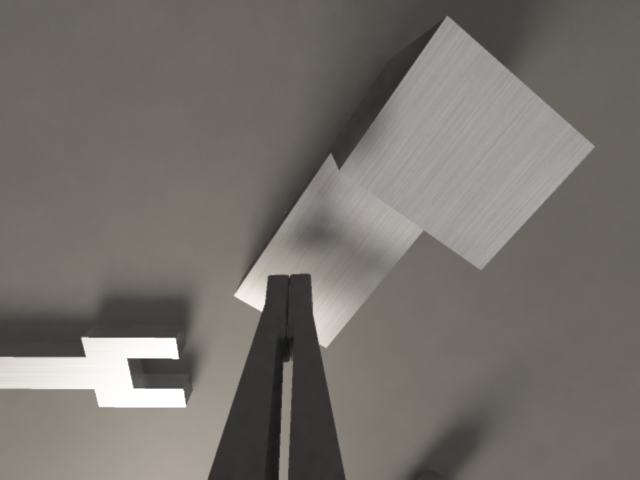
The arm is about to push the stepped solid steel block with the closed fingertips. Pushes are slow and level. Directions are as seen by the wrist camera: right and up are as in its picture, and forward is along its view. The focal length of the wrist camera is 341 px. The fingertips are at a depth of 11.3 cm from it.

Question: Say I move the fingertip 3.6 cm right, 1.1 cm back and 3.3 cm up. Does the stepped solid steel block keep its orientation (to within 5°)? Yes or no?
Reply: Yes

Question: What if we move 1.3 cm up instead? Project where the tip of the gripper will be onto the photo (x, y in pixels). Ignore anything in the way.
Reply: (291, 249)

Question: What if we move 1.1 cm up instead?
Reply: (291, 254)
